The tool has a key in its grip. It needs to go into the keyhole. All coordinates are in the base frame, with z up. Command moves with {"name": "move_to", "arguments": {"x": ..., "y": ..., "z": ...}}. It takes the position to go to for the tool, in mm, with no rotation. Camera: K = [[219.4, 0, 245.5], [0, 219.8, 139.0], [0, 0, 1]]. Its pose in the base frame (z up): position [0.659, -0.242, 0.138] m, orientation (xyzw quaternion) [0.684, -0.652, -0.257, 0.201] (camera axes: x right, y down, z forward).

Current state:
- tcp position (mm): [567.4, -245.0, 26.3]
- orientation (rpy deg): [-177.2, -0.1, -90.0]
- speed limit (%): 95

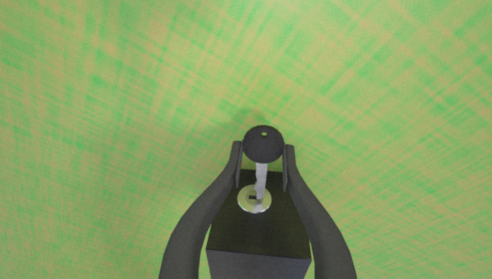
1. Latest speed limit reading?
95%
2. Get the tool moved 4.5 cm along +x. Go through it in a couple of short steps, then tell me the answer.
Now at [567.4, -245.0, 26.3]
Move by [45.0, 0.0, 0.0]
x: 567.4 + 45.0 = 612.4
y: -245.0 + 0.0 = -245.0
z: 26.3 + 0.0 = 26.3
Answer: {"name": "move_to", "arguments": {"x": 612.4, "y": -245.0, "z": 26.3}}
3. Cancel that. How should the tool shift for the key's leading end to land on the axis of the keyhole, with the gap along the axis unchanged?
{"name": "move_to", "arguments": {"x": 567.4, "y": -242.1, "z": 24.5}}
